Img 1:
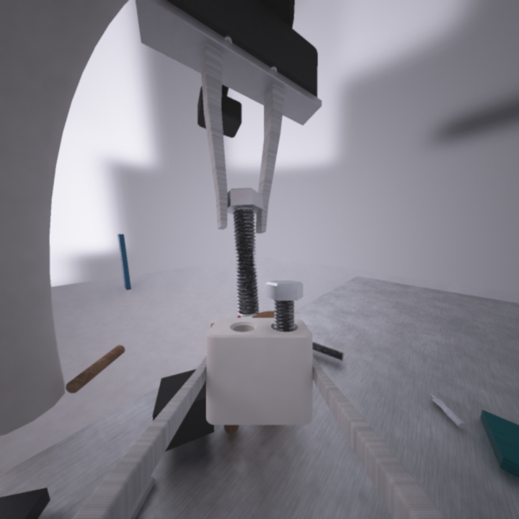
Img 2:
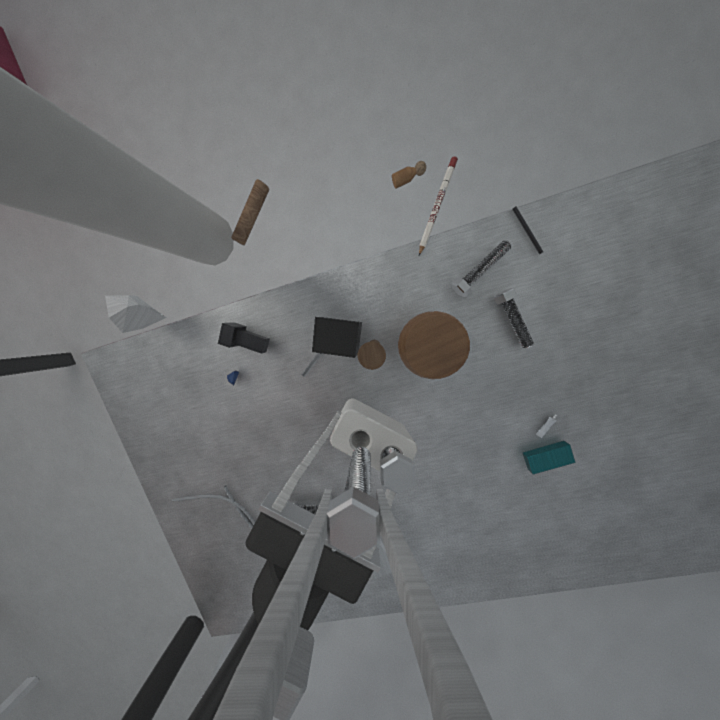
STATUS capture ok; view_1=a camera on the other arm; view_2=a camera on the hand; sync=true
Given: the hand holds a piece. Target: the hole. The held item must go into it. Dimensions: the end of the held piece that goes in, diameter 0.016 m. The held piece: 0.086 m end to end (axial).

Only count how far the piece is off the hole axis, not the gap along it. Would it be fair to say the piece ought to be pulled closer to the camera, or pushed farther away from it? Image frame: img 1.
pushed
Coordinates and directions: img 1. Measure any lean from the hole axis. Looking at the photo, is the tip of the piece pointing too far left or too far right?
It's pointing too far right.
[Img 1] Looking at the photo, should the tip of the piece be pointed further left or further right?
It should be pointed further left.
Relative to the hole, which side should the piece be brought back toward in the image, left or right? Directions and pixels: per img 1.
Left
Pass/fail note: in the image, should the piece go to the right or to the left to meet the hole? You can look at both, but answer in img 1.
To the left
